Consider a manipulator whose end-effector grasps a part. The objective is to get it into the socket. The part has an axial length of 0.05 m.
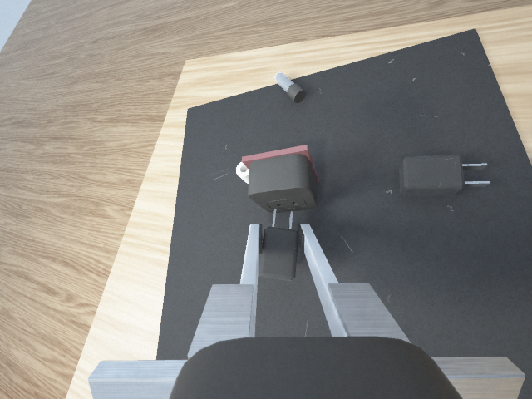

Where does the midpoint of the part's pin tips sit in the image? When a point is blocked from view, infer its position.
[283, 211]
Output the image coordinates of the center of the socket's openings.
[286, 204]
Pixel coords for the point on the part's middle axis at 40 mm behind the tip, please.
[277, 264]
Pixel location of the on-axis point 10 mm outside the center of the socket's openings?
[287, 216]
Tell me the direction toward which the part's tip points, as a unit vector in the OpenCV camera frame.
[0.13, -0.92, 0.36]
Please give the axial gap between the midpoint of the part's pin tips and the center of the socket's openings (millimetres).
5.8 mm
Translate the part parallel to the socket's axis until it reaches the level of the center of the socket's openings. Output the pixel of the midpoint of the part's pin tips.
[283, 204]
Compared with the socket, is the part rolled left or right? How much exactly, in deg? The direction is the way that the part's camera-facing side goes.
Right, 19°
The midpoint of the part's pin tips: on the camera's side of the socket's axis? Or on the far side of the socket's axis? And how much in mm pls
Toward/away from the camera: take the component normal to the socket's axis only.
Can't tell exactly from this view: probably between 10.0 mm to the camera's side and 2.0 mm to the far side. I'd look again from closer, or from another side.
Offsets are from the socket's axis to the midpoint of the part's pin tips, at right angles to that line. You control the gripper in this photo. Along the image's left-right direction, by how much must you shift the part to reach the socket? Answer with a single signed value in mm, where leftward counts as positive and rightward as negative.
-2.8 mm
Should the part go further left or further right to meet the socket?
right
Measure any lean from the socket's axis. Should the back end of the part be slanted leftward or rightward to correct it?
It should be slanted rightward.
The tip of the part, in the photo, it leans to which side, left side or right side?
right
